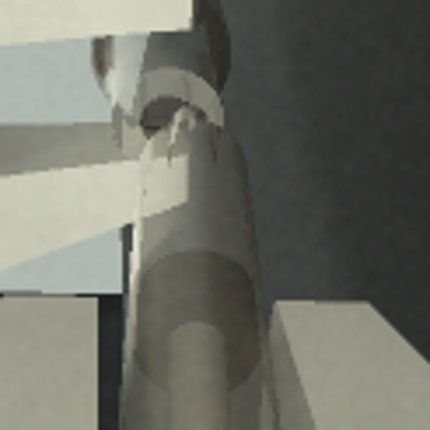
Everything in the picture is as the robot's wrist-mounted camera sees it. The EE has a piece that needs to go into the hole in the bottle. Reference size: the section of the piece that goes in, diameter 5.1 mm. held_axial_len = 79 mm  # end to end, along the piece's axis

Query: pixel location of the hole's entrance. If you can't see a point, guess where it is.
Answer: x=167, y=121

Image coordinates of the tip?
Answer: x=191, y=122

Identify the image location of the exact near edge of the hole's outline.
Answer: x=164, y=96

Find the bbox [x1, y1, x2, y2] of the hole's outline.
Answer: [140, 95, 195, 145]

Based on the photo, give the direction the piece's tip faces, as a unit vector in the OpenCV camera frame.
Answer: [0.03, -0.43, 0.90]

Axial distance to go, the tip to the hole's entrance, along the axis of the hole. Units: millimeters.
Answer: 5.9 mm

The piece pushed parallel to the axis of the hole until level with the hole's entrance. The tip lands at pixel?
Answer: x=188, y=102

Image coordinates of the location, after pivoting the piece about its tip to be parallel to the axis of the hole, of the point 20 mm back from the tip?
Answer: x=204, y=207

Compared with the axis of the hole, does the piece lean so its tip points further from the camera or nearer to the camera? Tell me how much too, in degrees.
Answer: 1° further

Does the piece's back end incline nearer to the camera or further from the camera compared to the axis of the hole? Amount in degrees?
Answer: 1° nearer

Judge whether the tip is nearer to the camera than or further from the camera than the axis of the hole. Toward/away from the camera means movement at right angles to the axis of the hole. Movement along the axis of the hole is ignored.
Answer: nearer

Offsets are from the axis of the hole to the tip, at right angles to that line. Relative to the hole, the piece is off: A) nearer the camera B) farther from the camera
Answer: A

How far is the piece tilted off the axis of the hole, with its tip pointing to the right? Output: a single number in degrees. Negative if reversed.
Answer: 3

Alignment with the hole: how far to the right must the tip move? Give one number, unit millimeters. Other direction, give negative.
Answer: -2.6

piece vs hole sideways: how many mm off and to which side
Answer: 2.6 mm, right
